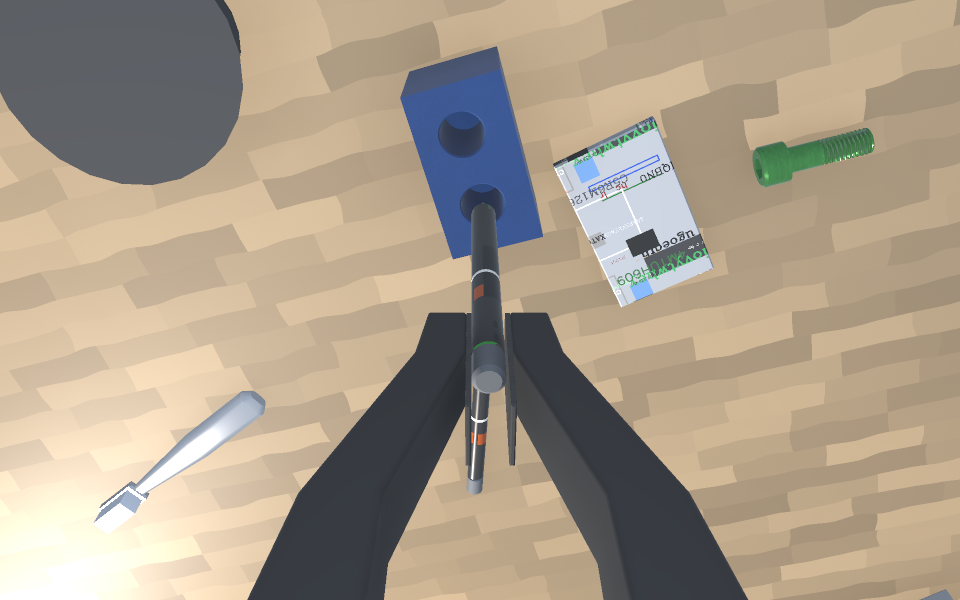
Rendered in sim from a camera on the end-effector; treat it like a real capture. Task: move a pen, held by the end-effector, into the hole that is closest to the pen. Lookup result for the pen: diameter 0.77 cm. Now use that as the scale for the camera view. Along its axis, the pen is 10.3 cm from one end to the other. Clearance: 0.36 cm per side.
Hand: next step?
It's lined up and straight, so slide it straight in.

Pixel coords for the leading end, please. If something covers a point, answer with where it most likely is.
[483, 203]

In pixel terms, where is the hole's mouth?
[482, 204]

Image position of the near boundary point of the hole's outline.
[482, 184]

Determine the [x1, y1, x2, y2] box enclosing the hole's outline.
[461, 184, 504, 224]

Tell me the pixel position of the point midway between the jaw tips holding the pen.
[487, 340]

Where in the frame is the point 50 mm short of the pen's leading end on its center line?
[485, 270]

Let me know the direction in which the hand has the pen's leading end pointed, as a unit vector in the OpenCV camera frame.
[0.00, -0.48, 0.88]

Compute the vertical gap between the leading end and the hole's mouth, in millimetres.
4 mm

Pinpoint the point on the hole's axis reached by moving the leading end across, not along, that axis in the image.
[482, 209]

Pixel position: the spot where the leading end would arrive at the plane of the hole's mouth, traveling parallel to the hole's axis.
[483, 199]
